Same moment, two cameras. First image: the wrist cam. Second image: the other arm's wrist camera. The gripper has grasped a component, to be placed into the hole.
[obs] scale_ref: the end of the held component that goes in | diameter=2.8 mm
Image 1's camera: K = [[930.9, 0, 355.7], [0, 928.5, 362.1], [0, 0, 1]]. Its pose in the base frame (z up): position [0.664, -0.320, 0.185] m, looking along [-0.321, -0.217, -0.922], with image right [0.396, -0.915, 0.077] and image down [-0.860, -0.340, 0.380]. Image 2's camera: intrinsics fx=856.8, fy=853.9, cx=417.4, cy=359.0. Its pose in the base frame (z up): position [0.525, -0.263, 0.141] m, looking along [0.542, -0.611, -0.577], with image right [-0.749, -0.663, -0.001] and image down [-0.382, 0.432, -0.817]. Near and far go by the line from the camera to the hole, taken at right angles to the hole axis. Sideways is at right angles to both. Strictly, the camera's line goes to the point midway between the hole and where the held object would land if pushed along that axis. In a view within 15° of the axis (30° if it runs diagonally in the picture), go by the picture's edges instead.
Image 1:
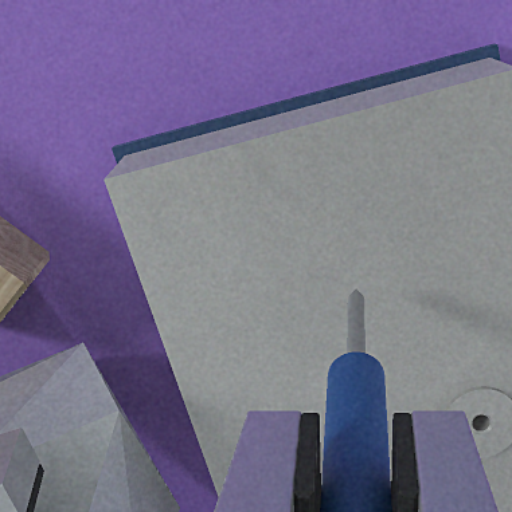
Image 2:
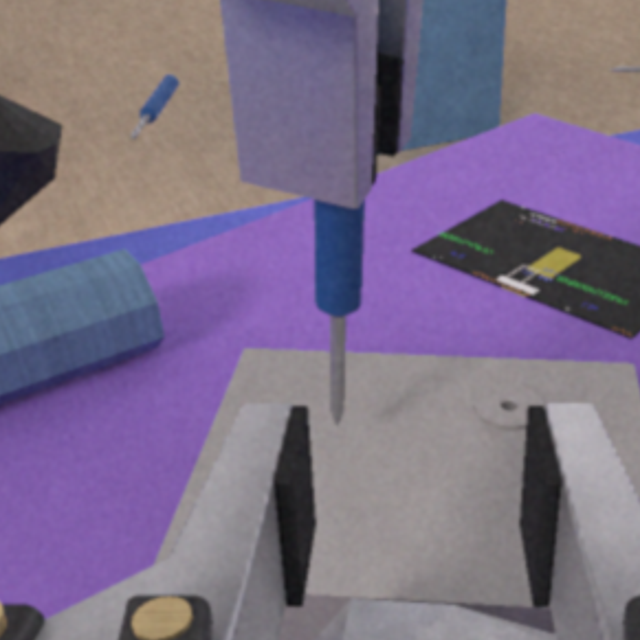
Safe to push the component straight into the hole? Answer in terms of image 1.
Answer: No. Tilt the component's tail end 6° to the right and 4° toward the viewer, pivoting on its tip. Move the component 13 mm to the right and 36 mm away from the viewer. Then guide it straight in.
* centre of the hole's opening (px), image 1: (481, 424)
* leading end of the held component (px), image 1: (356, 289)
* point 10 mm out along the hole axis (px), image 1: (492, 448)
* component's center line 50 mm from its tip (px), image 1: (356, 451)
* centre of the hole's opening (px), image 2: (509, 404)
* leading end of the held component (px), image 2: (337, 425)
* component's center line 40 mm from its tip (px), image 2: (338, 258)
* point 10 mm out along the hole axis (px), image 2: (512, 366)
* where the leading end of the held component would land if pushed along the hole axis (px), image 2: (338, 447)
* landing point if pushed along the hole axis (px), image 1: (353, 279)
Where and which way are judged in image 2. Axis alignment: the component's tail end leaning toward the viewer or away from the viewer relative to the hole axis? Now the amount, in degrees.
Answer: toward, 6°
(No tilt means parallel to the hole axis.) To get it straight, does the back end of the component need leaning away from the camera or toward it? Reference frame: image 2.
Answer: Away from the camera
